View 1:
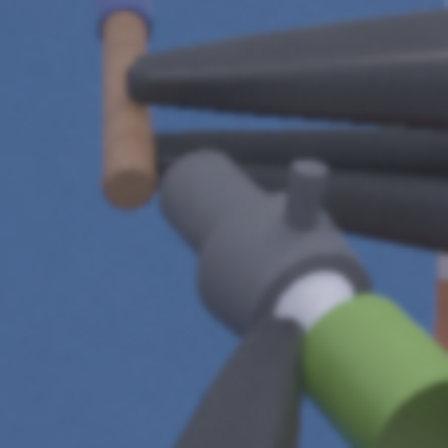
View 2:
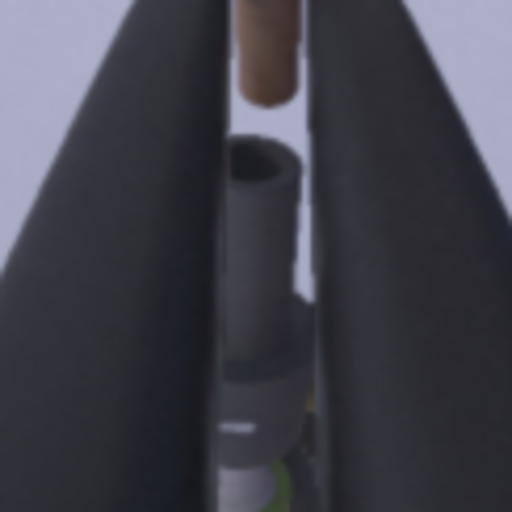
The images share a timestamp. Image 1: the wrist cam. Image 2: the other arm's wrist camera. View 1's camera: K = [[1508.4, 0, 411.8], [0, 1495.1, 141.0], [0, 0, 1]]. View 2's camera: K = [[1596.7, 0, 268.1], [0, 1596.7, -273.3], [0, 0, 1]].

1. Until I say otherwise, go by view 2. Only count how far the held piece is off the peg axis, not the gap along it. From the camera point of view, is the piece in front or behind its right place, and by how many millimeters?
In front, 9.2 mm
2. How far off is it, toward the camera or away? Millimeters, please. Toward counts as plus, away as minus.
+9.2 mm
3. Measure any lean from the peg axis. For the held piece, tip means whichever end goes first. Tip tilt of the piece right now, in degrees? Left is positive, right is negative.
-3°
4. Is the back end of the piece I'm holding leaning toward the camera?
Yes.
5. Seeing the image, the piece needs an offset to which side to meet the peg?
The right
